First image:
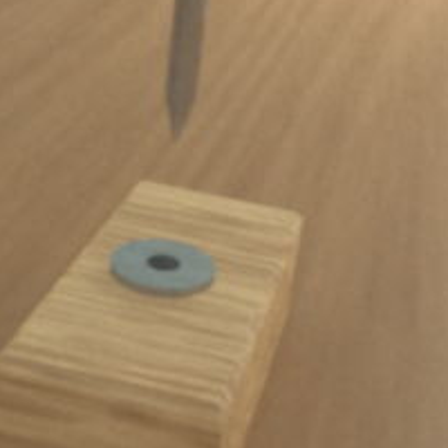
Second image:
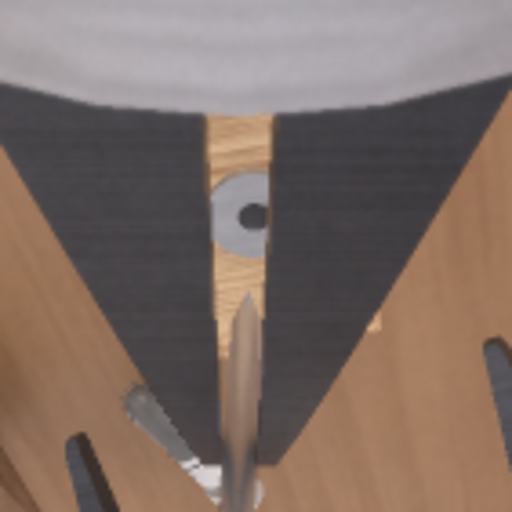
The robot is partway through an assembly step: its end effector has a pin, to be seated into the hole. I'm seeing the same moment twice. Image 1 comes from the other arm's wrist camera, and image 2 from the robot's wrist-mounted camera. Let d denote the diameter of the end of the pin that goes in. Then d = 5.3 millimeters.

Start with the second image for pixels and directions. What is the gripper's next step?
Tilt the pin's rear end 2° to the far side, pivoting on its tip. Move the pin 1.0 mm right and 1.0 mm to the far side. Then push it straight in.
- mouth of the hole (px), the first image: (163, 262)
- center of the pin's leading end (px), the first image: (175, 141)
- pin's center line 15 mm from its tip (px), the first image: (185, 51)
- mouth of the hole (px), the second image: (254, 217)
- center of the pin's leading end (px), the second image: (248, 293)
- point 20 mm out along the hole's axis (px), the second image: (254, 293)
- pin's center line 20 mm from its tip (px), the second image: (243, 375)
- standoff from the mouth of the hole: 21.3 mm
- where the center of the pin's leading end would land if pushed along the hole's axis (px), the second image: (248, 212)
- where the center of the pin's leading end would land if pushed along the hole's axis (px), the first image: (161, 258)
